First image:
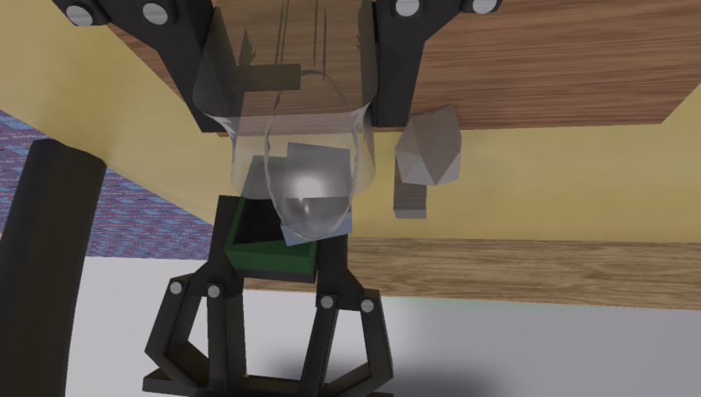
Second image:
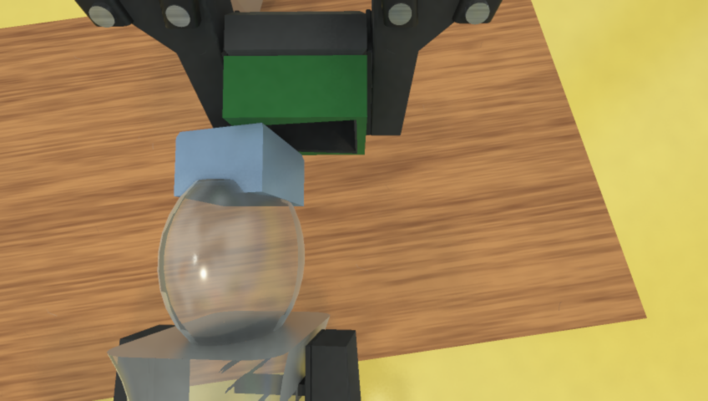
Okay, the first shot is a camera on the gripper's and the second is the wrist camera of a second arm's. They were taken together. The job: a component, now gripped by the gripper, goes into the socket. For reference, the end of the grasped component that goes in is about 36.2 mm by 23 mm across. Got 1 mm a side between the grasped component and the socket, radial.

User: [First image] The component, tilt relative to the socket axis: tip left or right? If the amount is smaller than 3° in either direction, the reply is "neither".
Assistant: neither
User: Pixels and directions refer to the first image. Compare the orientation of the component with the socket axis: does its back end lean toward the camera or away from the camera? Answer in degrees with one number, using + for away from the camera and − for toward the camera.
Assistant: -1
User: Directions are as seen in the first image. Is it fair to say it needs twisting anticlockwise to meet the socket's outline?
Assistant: No
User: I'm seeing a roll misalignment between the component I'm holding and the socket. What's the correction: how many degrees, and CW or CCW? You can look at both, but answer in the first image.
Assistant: 7° CW
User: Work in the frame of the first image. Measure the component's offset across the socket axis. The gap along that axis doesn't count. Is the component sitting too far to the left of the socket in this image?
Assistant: No
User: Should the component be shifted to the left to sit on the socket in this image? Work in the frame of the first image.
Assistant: Yes
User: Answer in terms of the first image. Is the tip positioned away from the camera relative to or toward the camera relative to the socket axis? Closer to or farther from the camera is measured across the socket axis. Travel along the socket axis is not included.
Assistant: toward
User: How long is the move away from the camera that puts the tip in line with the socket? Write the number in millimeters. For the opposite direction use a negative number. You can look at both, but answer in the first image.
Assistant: 6
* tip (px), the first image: (321,204)
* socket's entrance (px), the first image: (278,201)
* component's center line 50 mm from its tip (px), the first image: (305,107)
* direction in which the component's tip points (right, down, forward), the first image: [0.03, 0.55, 0.83]
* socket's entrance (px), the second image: (307,139)
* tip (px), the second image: (244,142)
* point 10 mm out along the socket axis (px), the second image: (307,177)
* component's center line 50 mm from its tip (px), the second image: (240,337)
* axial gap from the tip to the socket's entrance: 1 mm
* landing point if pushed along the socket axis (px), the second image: (244,140)
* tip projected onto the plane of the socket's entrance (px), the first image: (321,205)
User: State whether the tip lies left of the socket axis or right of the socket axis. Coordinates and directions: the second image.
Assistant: left
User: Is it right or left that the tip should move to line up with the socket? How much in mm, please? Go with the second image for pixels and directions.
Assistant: right, 16 mm
